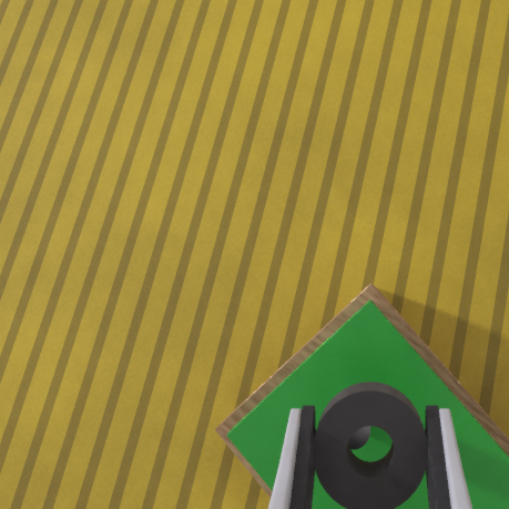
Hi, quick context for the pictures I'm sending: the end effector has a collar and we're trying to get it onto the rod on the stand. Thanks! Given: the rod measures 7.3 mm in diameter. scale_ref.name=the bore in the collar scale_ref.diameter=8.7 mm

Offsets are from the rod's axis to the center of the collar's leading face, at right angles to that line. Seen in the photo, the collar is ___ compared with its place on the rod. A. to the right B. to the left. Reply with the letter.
A
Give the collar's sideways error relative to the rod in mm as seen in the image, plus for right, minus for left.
+3.6 mm
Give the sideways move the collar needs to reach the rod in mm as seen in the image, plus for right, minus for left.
-3.6 mm
